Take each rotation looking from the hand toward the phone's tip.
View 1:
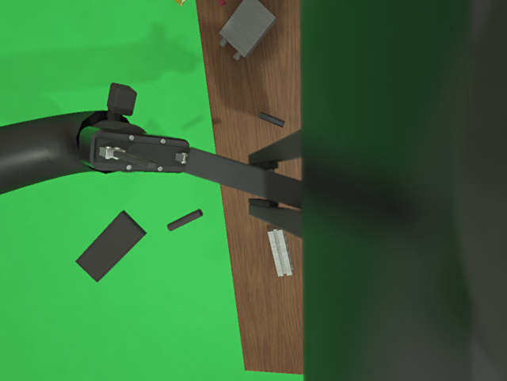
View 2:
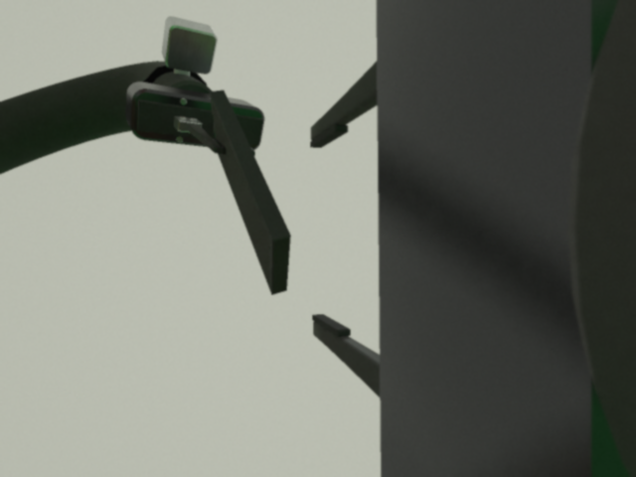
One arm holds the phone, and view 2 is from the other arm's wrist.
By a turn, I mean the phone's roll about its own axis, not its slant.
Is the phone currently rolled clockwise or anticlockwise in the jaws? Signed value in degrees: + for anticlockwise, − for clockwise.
-18
